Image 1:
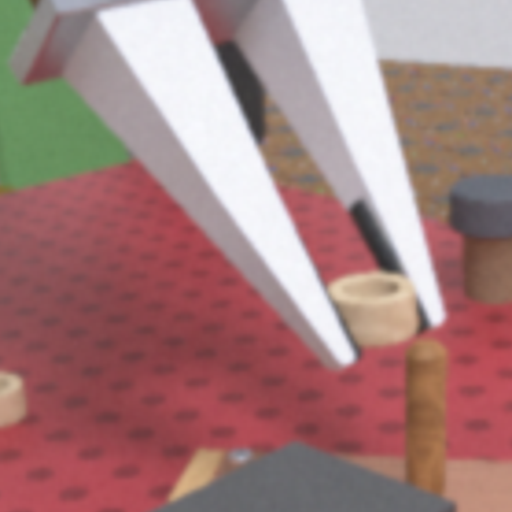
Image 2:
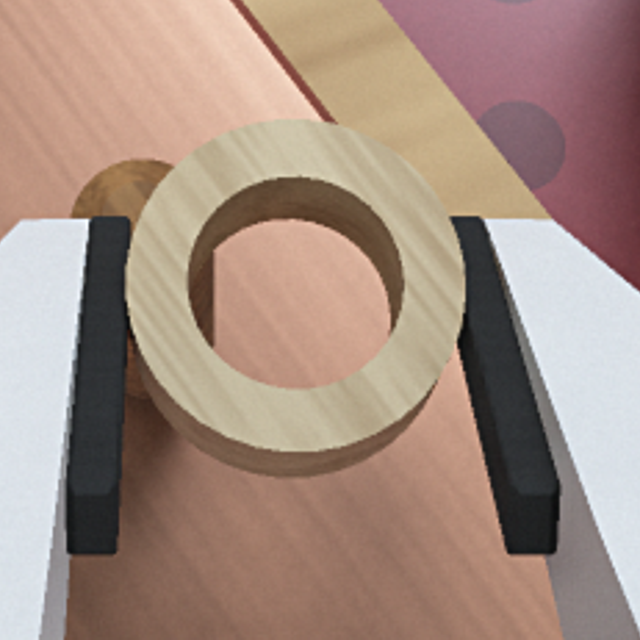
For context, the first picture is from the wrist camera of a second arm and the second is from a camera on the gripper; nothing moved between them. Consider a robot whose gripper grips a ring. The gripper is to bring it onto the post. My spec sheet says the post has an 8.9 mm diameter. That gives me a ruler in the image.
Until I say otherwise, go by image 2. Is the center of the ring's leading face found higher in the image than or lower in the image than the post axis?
lower
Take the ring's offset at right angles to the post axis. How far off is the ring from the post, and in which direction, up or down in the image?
6.9 mm down
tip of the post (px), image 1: (425, 342)
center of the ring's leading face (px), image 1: (372, 330)
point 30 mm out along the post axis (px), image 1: (425, 200)
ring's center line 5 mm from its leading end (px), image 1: (372, 307)
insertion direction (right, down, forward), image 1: [0.07, 0.87, 0.49]
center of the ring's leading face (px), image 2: (288, 318)
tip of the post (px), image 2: (140, 220)
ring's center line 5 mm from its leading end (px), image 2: (292, 298)
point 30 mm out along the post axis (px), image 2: (122, 61)
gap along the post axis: 3.8 mm
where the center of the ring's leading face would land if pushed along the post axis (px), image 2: (286, 331)
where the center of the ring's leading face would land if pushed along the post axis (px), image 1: (373, 347)
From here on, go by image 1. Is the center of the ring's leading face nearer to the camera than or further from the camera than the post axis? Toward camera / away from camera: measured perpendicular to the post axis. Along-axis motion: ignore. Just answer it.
nearer
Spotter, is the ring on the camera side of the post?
Yes
